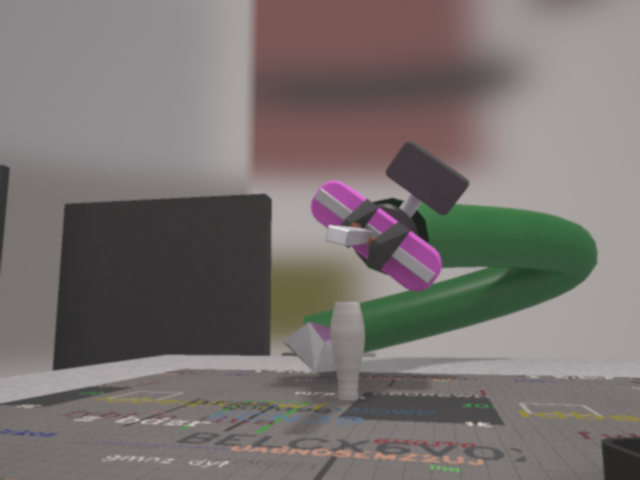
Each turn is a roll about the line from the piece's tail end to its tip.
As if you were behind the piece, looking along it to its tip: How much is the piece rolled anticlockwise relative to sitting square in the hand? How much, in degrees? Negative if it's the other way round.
-23

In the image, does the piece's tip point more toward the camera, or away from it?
Toward
